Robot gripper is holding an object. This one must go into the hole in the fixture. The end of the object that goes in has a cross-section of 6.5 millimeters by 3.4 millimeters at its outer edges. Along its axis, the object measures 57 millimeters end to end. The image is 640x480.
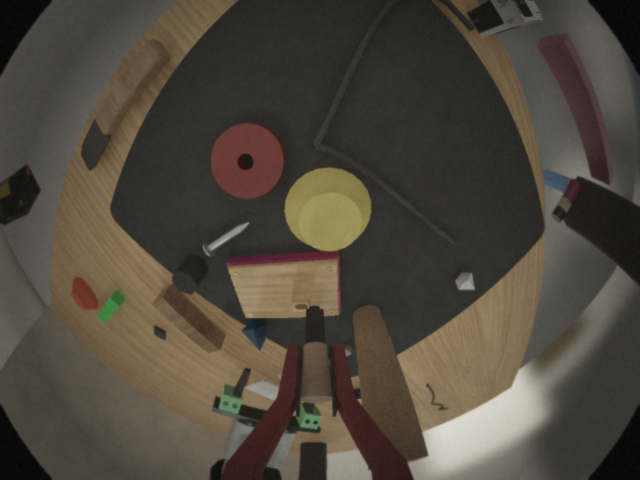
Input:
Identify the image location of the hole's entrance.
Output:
(301,307)
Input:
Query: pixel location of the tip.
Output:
(314,307)
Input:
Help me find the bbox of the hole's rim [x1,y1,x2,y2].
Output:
[295, 304, 307, 309]
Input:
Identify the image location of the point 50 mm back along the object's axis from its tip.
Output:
(316,386)
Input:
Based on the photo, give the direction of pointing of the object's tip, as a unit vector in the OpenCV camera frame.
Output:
[-0.03, -0.50, 0.86]
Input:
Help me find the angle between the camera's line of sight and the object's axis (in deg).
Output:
47.6°
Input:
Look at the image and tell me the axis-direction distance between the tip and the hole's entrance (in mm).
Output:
1 mm
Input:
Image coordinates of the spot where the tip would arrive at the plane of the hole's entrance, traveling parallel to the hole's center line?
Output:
(314,306)
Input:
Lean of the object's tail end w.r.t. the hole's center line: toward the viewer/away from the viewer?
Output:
away
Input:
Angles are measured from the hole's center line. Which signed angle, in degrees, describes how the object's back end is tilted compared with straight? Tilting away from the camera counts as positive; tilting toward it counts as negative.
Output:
+2.7°
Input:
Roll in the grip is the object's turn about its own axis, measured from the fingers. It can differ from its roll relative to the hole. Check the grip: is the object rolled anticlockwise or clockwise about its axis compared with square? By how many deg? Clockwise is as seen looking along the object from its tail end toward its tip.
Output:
Can't tell exactly from this view: somewhere between 24.0° clockwise and 7.0° anticlockwise. A closer look or another angle would help.
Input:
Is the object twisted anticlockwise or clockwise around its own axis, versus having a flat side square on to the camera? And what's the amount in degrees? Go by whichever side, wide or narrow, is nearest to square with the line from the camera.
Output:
Can't tell exactly from this view: probably between 7.0° clockwise and 24.0° anticlockwise. I'd look again from closer, or from another side.
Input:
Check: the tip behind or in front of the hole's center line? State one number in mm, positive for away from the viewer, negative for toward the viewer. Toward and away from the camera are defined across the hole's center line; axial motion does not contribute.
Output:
-1
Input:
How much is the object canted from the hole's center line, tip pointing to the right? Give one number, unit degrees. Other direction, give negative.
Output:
-0.5
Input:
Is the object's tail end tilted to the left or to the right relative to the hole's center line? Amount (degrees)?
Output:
right, 0.5°
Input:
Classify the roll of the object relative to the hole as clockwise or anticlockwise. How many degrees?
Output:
Can't tell exactly from this view: probably between 15.0° clockwise and 16.0° anticlockwise. A closer look or another angle would help.
